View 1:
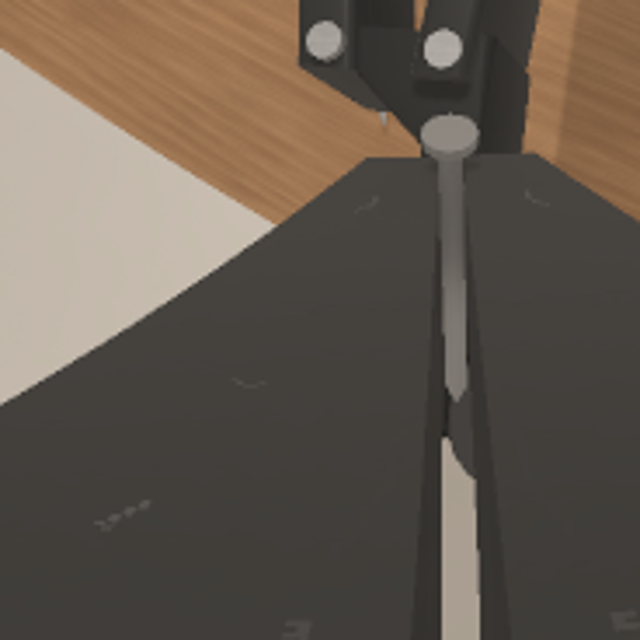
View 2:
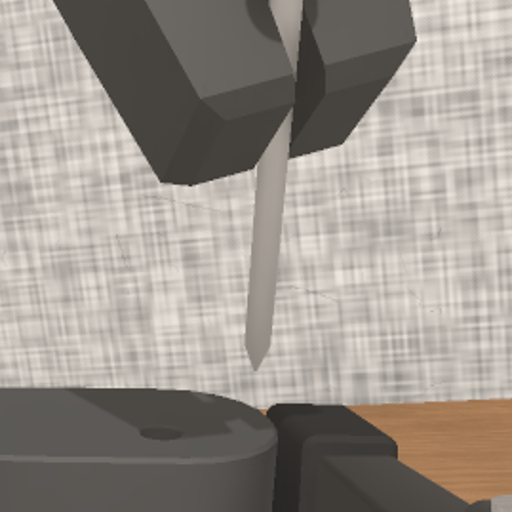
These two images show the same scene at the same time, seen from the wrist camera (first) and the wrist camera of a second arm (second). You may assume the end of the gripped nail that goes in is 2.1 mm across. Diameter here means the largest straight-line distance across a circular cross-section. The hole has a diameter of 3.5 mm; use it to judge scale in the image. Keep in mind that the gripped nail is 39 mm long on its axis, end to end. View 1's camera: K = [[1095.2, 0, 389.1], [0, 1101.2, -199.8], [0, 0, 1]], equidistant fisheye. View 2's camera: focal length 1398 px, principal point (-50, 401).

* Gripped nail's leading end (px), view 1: (456, 400)
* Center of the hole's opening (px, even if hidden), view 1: (542, 390)
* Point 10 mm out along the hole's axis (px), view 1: (525, 380)
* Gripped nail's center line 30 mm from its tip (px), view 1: (451, 207)
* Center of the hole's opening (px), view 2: (161, 432)
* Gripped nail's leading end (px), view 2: (255, 369)
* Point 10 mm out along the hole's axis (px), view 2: (167, 315)
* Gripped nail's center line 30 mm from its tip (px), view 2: (280, 69)
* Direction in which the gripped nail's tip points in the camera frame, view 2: [0.11, 0.66, 0.75]
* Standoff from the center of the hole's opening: 0.0047 m
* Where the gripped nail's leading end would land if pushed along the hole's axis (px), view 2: (251, 422)
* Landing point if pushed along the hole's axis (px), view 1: (466, 404)
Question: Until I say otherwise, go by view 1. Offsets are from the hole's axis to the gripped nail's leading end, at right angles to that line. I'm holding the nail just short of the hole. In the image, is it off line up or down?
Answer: down
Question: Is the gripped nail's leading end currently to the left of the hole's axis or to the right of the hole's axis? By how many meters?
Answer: Left, 0.0083 m
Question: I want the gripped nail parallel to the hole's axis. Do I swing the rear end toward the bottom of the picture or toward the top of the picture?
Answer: Down
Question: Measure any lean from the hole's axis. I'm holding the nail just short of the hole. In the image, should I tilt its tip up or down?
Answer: Up
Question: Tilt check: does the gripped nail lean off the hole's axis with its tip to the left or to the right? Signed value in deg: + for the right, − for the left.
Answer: -11.7
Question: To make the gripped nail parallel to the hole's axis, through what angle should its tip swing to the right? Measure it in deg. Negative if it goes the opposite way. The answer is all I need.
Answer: 11.7
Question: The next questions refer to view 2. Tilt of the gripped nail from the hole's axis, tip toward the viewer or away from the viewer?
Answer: Away
